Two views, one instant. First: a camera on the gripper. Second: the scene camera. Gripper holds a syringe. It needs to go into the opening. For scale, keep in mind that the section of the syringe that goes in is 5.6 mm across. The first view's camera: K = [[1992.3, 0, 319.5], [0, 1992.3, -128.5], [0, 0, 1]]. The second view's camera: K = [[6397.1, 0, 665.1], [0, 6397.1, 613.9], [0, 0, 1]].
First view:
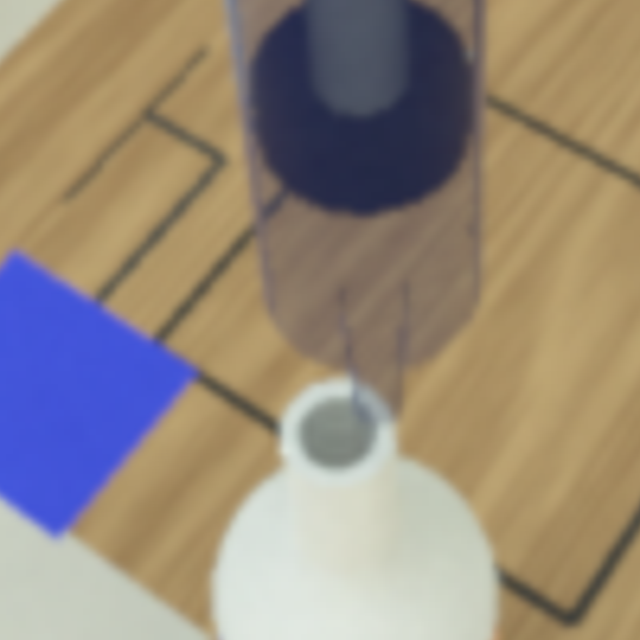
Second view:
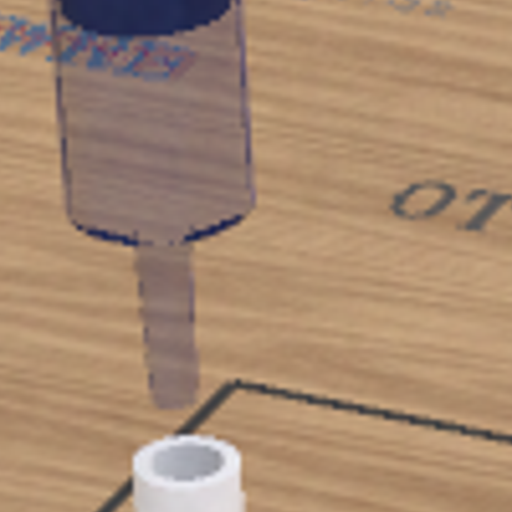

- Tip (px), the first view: (378, 403)
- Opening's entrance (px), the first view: (337, 432)
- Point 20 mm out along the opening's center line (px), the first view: (324, 321)
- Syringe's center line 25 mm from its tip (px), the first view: (370, 248)
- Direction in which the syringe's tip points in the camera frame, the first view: [0.05, 0.69, 0.73]
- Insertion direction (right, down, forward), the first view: [0.06, 0.67, 0.74]
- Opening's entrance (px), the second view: (186, 462)
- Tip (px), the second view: (174, 399)
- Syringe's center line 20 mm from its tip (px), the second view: (160, 211)
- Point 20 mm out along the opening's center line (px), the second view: (177, 275)
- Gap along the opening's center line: 5 mm
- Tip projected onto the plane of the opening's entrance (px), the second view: (176, 443)
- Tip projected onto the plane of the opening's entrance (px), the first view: (380, 428)

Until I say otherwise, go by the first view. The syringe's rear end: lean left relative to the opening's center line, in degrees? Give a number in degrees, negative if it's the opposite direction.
-1

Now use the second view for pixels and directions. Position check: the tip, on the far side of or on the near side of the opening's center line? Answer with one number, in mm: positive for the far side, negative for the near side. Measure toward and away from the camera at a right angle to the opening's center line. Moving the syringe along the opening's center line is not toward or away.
4
